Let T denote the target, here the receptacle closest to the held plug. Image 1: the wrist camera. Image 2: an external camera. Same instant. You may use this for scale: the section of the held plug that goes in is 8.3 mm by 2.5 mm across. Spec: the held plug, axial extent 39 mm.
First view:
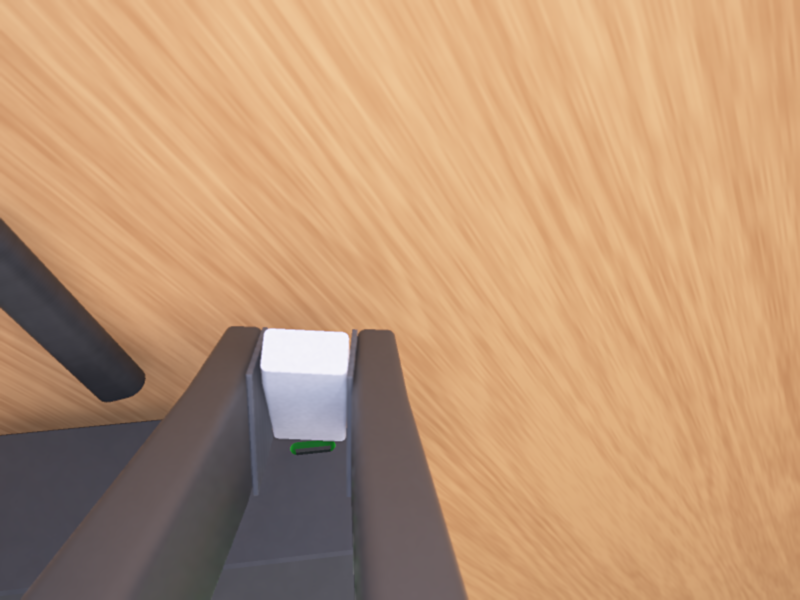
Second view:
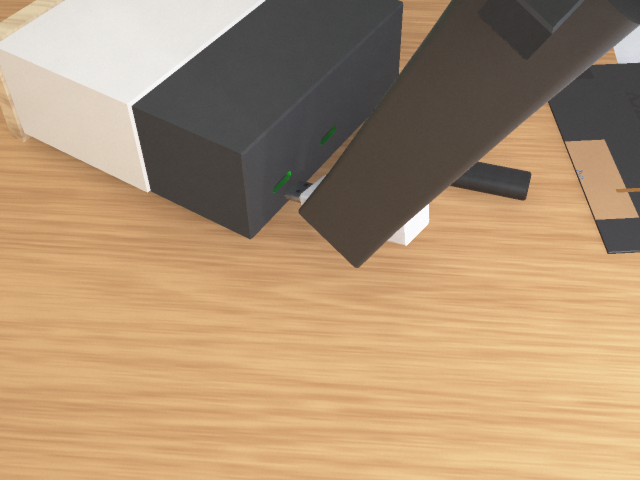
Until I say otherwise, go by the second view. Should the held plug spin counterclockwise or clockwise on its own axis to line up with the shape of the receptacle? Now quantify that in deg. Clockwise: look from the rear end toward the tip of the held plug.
Counterclockwise, 8 degrees
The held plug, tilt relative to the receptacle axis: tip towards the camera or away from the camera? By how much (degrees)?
Away, 9 degrees
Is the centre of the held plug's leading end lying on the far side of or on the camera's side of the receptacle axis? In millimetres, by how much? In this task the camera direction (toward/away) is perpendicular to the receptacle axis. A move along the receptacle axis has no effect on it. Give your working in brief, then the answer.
The second view: tip at (292, 189), receptacle at (282, 182)
The first view: tip at (311, 433), receptacle at (312, 447)
Let g be the gap along the axis, d the offset away from the second view's camera, and s the offset downward in the second view
s ≈ 0.6 mm
In the second view it looks 3.5 mm out along the axis: 0.9 g + 0.44 d = 3.5
In the first view it looks 0.0 mm across the axis (right is positive): -0.64 d + 0.77 s = 0.0
Solving: g = 3.5 mm, d = 0.7 mm
So: Far side, 0.7 mm
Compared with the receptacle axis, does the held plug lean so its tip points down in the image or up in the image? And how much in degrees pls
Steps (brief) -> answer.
Tip at (292, 189)
30 mm back along its center line: (386, 215)
If it were straight, that would be at (387, 231)
The difference has a component of 14.2 px up in the image
At about 3.87 px/mm, that's 14.2 / 3.87 = 3.7 mm
Its rear end leans asin(3.7 / 30) = 7° that way, so its tip points down in the image
So: Down, 7 degrees
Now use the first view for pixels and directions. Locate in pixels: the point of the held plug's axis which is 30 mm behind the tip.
(307, 374)
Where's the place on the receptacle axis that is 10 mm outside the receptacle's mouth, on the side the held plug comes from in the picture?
(310, 420)
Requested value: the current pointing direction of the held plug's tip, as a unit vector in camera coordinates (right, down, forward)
[-0.07, 0.45, 0.89]
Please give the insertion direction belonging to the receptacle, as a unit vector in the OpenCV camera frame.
[-0.04, 0.62, 0.78]
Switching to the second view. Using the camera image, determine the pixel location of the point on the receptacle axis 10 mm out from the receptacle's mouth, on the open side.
(312, 195)
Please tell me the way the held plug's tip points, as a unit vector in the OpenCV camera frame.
[-0.82, -0.25, 0.52]
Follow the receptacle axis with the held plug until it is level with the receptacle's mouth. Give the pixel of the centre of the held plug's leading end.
(282, 184)
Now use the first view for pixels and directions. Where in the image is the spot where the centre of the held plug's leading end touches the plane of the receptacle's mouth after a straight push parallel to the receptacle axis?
(312, 442)
